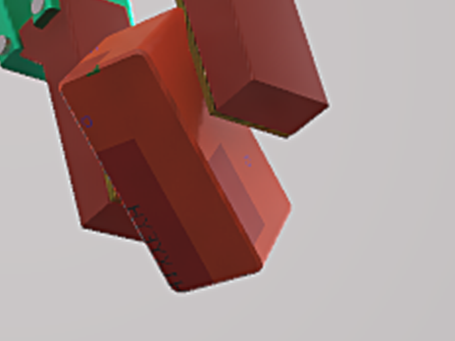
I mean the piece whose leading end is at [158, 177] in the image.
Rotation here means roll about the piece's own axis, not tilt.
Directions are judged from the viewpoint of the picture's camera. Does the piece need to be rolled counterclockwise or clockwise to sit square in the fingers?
counterclockwise
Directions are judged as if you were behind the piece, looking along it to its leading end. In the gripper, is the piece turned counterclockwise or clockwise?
counterclockwise
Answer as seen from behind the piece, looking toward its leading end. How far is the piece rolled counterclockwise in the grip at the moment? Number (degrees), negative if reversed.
19
